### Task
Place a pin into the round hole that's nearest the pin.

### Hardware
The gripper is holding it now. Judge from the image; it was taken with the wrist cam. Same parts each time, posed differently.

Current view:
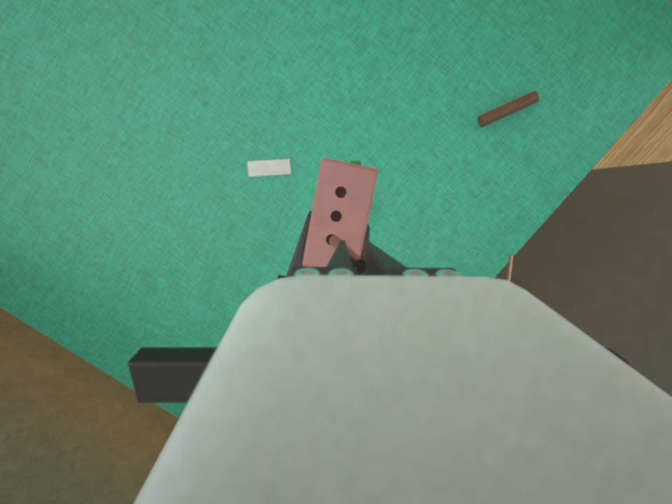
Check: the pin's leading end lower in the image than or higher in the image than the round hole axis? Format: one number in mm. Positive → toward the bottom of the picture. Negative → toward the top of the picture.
-1.2
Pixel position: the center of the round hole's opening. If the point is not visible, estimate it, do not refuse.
(331, 239)

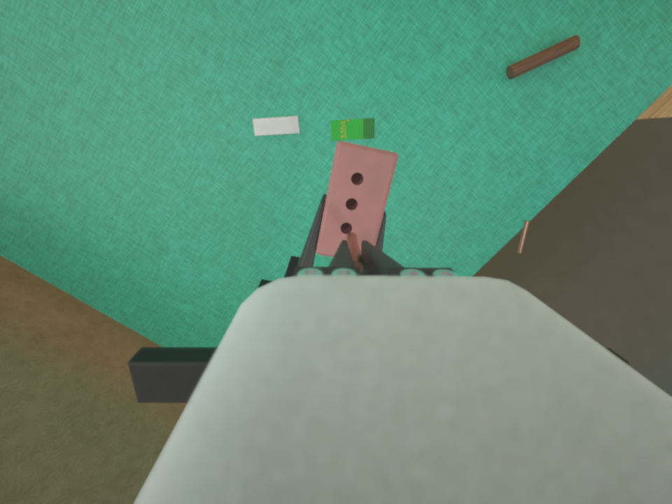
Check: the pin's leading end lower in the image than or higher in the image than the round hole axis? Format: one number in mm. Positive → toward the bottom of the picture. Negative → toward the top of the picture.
3.1
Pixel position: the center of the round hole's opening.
(346, 228)
